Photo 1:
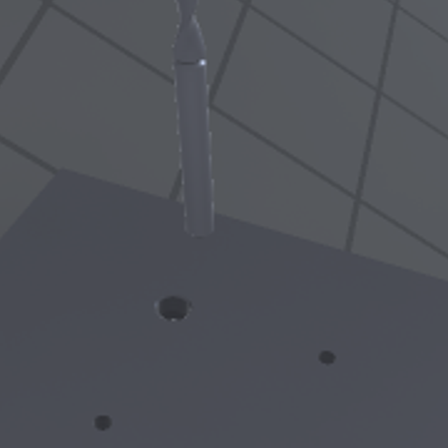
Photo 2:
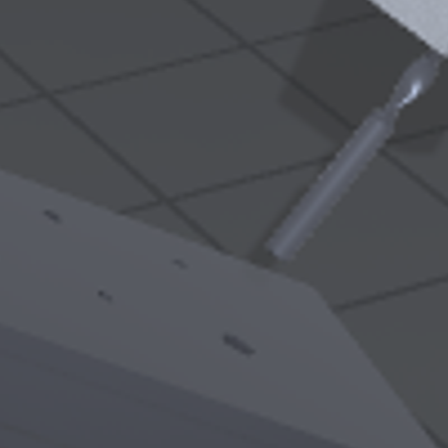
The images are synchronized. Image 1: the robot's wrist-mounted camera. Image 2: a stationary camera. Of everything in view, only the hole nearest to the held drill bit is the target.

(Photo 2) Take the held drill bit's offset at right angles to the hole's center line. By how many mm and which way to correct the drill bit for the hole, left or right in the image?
2.0 mm right
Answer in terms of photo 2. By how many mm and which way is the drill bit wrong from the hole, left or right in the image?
2.0 mm left
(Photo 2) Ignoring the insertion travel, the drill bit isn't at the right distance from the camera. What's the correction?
Move it farther from the camera.
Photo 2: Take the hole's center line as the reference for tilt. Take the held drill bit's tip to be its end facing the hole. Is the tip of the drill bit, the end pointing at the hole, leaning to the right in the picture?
No
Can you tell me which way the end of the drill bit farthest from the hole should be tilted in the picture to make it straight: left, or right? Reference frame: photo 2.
Left
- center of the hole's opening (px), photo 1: (173, 306)
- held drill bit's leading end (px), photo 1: (200, 230)
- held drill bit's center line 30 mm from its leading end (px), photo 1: (187, 32)
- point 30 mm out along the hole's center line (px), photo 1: (179, 147)
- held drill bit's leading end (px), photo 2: (276, 254)
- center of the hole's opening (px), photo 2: (237, 344)
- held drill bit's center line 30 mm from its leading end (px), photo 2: (400, 99)
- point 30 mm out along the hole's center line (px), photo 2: (337, 178)
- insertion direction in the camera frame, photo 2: [-0.47, 0.85, 0.22]
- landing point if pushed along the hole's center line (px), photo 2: (223, 342)
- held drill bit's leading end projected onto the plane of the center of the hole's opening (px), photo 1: (195, 308)
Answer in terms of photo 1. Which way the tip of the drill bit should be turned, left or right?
It should be turned to the left.
